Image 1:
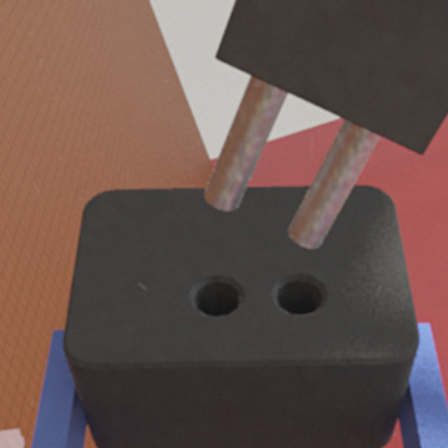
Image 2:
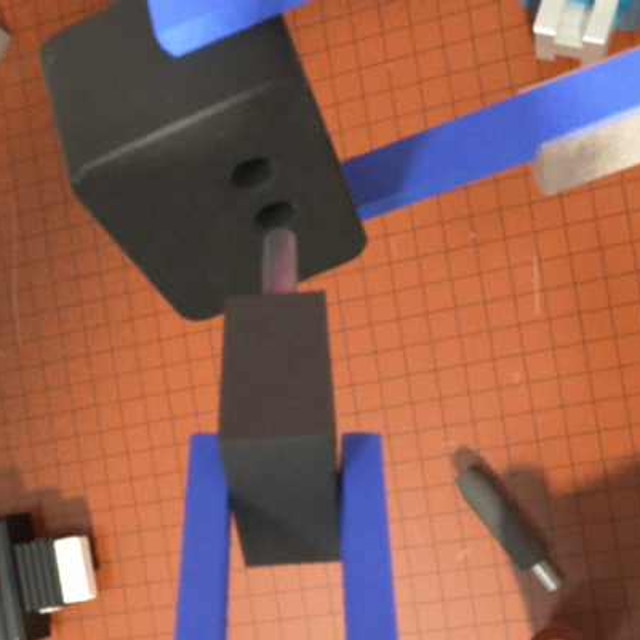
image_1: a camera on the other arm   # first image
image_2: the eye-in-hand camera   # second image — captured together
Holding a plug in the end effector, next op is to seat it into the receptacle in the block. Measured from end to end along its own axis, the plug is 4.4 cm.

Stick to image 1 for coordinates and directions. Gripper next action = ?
Swing the plug's rear end 21° left and 10° towards the camera, pivoting on its tip. Twist it 14° counterclockwise, as seen from its rear end. Shift the plug 0.0007 m towards the camera. Then push it straight in.
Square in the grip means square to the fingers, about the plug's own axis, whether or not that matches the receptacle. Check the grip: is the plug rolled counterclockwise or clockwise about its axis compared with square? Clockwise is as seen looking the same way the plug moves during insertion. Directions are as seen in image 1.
counterclockwise
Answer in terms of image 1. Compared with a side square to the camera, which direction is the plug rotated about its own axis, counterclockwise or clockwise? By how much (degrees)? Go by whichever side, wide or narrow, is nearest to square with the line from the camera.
counterclockwise, 4°
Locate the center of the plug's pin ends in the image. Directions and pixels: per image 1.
(263, 218)
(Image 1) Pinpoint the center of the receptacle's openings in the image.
(258, 295)
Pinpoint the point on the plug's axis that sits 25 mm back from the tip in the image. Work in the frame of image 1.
(349, 36)
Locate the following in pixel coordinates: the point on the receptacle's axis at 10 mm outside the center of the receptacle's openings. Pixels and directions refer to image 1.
(259, 245)
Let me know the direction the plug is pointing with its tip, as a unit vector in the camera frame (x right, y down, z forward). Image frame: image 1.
[-0.36, 0.66, 0.66]
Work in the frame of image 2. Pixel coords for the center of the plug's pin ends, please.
(284, 274)
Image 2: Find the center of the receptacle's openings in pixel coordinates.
(264, 198)
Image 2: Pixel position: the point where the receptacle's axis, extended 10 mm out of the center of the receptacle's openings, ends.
(281, 250)
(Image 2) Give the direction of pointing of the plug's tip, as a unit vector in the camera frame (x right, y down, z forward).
[0.00, -0.77, 0.63]
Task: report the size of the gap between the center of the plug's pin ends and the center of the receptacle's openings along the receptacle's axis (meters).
0.0143 m
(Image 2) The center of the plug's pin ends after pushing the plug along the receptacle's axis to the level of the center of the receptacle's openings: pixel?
(259, 198)
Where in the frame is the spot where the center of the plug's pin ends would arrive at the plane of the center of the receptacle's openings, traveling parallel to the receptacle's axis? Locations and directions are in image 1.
(261, 291)
